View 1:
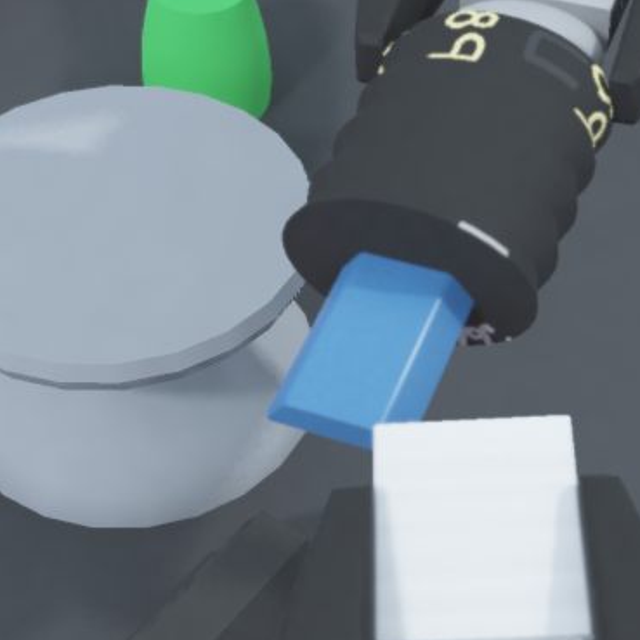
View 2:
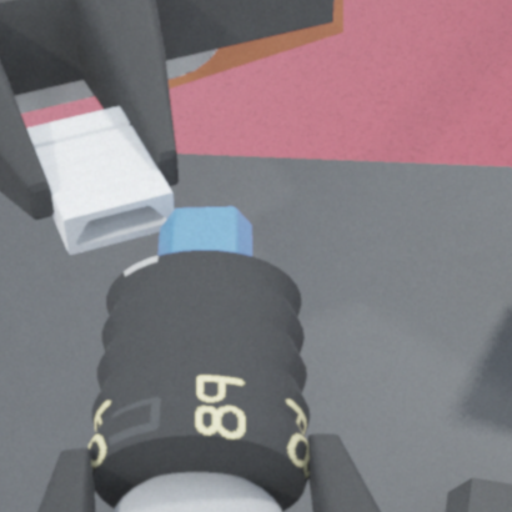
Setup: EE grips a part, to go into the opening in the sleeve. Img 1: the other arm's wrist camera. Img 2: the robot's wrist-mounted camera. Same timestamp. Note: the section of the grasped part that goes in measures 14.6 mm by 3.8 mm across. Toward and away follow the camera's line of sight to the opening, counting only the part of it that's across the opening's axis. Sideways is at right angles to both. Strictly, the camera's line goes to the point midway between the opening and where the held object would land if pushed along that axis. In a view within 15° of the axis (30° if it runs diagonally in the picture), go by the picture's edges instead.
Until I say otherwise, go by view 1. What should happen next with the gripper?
Tilt the part's tail end 22° left, pivoting on its tip. Move the part 13.1 mm right and 1.6 mm closer to the camera. Then push it straight in.
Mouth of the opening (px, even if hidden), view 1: x=472, y=441
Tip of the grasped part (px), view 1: x=331, y=428
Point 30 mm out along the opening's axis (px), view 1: x=459, y=201
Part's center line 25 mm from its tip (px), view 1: x=423, y=241
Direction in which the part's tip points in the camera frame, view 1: [-0.36, 0.74, -0.58]
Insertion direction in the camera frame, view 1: [0.01, 0.79, -0.62]
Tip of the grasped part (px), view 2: x=205, y=216
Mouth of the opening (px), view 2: x=120, y=223
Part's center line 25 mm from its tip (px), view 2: x=202, y=328
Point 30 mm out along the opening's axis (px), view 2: x=184, y=348
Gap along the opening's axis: 2.7 mm
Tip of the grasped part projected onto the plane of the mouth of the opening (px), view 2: x=199, y=207
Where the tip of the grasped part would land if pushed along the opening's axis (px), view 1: x=331, y=452
